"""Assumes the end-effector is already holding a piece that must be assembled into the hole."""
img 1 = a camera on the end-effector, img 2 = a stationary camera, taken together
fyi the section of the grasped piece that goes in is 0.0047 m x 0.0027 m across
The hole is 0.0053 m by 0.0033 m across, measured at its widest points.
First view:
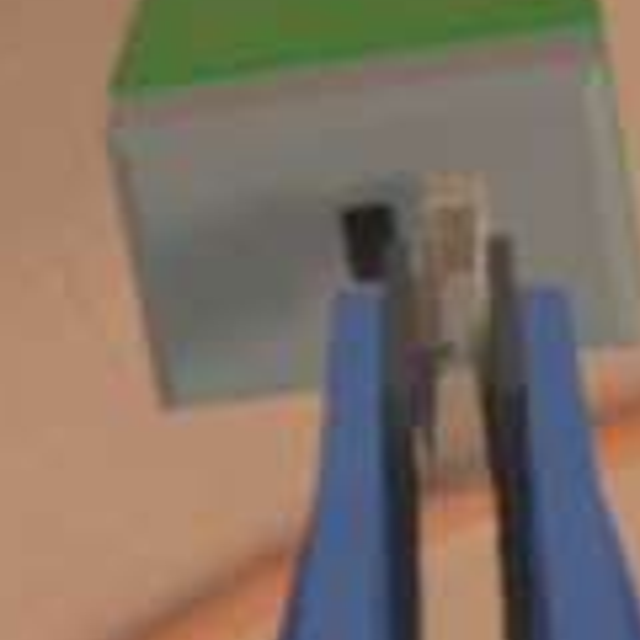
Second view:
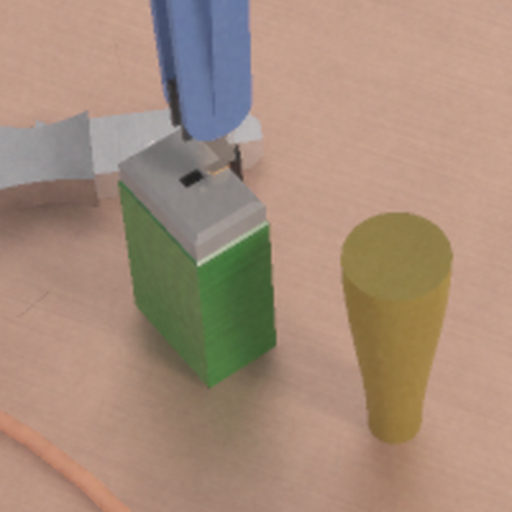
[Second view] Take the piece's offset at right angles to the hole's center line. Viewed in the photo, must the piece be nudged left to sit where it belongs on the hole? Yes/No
Yes

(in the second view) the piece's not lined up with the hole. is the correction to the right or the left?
to the left

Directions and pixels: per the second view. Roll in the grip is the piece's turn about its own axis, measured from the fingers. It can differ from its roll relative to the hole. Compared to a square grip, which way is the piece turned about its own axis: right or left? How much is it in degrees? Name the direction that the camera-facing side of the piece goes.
5.7 deg right

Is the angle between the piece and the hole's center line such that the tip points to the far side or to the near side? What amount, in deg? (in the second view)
3.8 deg to the near side

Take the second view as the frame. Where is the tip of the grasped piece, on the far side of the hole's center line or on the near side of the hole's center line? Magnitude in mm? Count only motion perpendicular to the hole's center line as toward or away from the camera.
3.8 mm to the near side

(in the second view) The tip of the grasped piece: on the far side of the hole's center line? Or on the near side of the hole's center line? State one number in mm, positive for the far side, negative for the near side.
-3.8

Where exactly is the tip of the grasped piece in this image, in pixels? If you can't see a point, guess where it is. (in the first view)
[464, 203]

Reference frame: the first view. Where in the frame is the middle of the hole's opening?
[371, 244]

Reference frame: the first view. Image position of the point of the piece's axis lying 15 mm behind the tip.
[457, 307]

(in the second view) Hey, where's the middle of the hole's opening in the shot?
[191, 178]

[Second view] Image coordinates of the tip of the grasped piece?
[217, 179]

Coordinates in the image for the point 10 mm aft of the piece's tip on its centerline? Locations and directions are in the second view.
[216, 150]

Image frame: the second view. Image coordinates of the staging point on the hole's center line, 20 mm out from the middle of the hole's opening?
[186, 123]

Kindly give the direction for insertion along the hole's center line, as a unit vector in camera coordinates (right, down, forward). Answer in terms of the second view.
[-0.05, 0.67, 0.74]

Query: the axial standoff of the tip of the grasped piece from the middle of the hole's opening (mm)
3.1

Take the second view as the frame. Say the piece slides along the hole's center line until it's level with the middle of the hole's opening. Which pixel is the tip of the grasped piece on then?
[218, 188]

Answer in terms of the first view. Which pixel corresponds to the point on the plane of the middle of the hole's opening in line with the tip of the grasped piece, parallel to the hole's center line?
[463, 181]
